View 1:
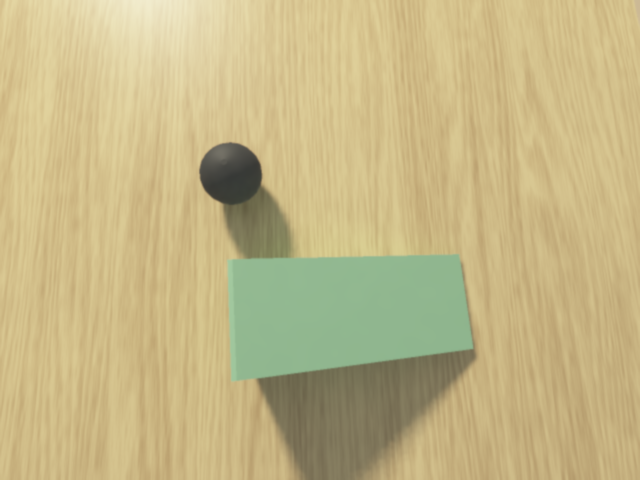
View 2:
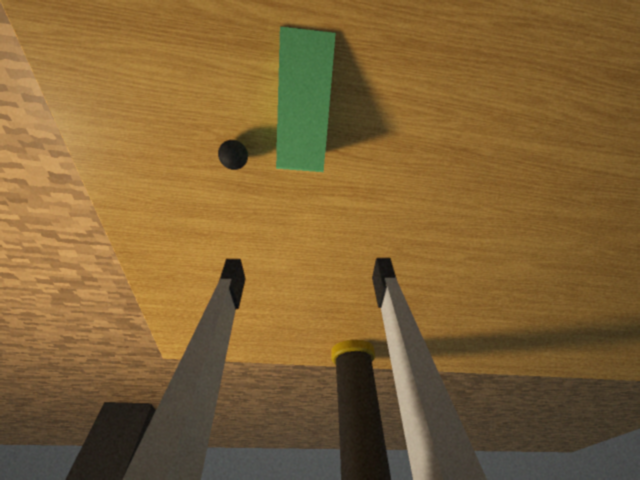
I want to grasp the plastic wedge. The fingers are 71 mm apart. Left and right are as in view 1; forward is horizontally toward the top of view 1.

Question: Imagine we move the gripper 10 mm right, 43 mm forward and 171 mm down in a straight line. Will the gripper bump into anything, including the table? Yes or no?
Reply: Yes
